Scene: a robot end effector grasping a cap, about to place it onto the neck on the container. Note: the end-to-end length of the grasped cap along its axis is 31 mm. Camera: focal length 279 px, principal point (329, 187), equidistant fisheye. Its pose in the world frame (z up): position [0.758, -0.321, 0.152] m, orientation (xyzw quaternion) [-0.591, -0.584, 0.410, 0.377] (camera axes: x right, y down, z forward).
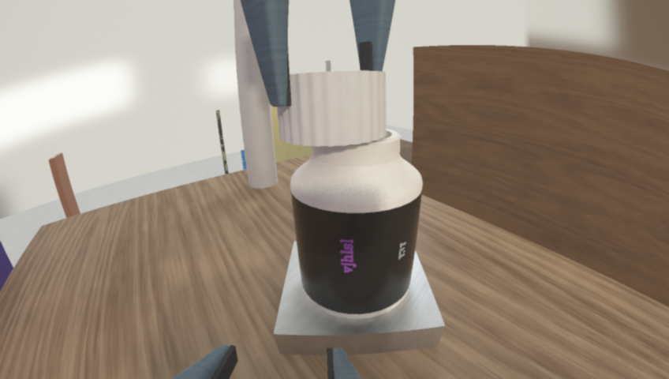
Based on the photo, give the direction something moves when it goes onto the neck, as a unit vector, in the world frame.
[0.00, 0.00, -1.00]
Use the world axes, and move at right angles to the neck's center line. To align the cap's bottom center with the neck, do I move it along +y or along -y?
+y
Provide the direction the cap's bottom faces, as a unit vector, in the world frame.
[0.00, 0.00, -1.00]
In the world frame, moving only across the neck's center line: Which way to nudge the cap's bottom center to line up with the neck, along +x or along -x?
-x
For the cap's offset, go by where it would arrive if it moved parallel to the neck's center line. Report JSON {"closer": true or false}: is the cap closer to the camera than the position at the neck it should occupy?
{"closer": true}
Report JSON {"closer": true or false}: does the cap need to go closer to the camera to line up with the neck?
{"closer": false}
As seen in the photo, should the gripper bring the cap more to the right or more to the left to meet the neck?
It should bring it more to the right.
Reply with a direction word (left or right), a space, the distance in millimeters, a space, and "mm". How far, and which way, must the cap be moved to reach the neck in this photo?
right 12.1 mm
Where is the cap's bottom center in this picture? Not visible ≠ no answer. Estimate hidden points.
(332, 133)
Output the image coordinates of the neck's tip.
(355, 133)
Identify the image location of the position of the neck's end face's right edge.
(397, 132)
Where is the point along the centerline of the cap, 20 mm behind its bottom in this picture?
(331, 95)
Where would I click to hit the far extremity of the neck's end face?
(354, 126)
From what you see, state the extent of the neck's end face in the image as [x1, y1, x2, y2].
[313, 126, 398, 143]
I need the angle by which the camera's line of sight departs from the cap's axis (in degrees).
79
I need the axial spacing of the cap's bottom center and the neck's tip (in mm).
2.0
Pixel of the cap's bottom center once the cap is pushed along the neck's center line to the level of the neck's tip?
(333, 137)
